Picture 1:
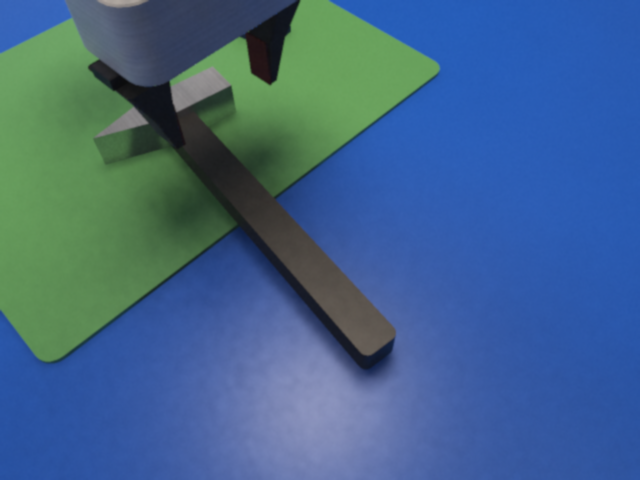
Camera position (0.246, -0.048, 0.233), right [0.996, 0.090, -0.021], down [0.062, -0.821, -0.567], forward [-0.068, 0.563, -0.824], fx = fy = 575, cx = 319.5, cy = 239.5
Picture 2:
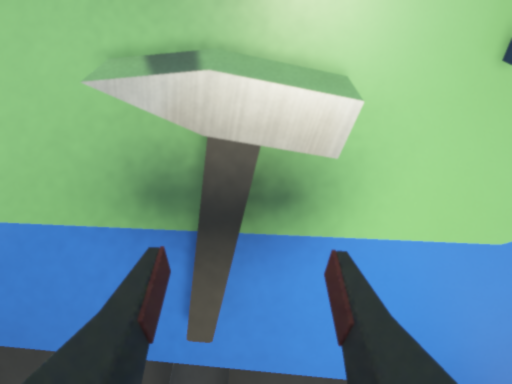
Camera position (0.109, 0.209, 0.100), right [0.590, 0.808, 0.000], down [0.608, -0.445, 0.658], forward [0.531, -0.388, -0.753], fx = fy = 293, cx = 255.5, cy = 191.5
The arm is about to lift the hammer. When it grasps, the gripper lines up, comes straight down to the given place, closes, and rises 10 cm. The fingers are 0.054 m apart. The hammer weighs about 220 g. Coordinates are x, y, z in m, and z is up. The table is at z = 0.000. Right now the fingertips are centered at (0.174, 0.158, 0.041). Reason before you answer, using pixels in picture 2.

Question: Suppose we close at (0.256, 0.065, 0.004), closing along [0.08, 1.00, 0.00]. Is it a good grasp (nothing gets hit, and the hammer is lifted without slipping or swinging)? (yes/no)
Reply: Open fingertips: (183, 329) and (245, 310)
Their height above the table: 0.004 m
Way in: clear.
The fingers overlap it by 0.011 m from their tips.
Width at the pads: 0.028 m
Once gripped, the pads press on it about 15° from head-on.
Weight: about 220 g
Center of mass: (242, 130), 0.159 m horizontally from the middle of where it's gripped
That's more twist than the pads can resist.
Answer: no
